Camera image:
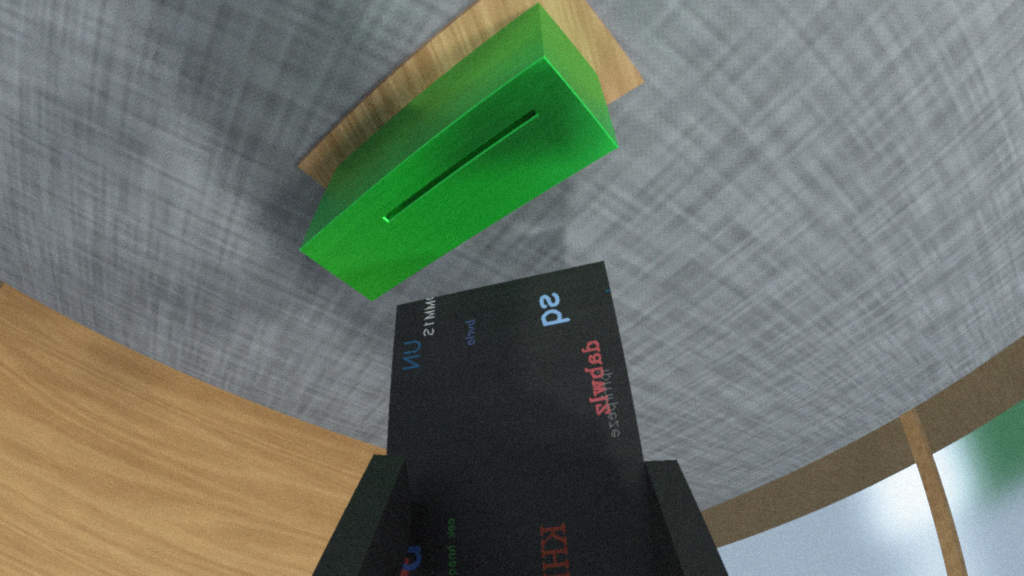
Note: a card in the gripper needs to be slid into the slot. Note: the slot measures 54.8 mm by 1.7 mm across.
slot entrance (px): (453, 169)
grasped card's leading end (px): (496, 284)
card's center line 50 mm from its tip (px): (507, 482)
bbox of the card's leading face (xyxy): [401, 261, 598, 305]
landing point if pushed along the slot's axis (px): (500, 215)
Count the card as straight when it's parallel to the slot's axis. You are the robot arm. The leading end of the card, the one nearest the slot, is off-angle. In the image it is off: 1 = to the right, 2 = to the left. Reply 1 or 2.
2
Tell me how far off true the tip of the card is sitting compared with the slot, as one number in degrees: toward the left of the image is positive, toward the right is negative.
5°
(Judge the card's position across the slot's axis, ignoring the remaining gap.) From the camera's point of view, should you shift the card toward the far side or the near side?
The near side
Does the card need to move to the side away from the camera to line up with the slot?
No
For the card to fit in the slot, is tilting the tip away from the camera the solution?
Yes
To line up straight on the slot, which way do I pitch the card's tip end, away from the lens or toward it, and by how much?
Away from the lens, 4°
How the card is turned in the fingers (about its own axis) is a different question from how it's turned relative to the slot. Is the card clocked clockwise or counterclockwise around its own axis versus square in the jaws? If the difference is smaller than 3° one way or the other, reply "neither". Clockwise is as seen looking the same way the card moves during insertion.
counterclockwise
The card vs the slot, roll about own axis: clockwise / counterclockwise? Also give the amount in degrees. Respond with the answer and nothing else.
clockwise, 24°
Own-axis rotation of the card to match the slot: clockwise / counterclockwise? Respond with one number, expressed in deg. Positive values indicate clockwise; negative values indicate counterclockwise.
-24
